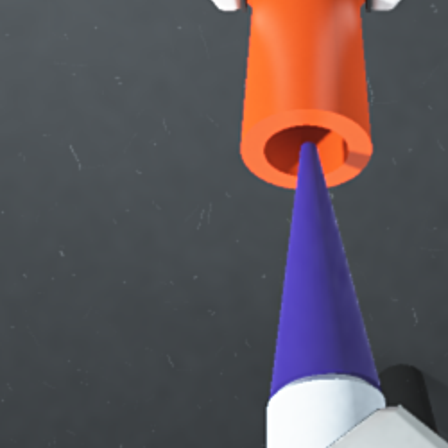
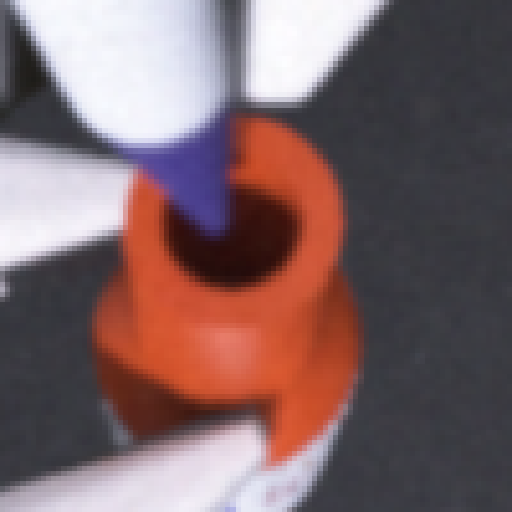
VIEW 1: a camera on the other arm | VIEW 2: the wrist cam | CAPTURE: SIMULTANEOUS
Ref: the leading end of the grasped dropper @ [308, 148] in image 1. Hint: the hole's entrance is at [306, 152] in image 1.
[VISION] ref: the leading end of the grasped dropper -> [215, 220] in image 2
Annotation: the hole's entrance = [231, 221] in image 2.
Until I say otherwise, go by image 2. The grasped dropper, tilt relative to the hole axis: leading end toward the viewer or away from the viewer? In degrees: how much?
0 deg
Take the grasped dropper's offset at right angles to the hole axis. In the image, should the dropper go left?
No
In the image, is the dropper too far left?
Yes
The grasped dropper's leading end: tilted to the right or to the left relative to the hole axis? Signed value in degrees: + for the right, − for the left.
7
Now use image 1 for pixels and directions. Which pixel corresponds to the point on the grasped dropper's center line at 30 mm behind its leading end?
[322, 345]
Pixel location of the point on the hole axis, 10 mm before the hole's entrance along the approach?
[306, 211]
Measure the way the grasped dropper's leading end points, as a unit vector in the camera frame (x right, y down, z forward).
[-0.05, -0.68, 0.73]
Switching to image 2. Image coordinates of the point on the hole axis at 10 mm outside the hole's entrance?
[233, 185]
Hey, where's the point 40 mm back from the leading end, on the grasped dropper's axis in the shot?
[140, 38]
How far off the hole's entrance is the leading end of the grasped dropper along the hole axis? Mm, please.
0.3 mm
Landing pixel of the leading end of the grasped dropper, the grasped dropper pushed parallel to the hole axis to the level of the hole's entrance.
[215, 221]
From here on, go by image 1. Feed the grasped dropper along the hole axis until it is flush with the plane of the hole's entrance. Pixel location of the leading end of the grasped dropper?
[308, 146]
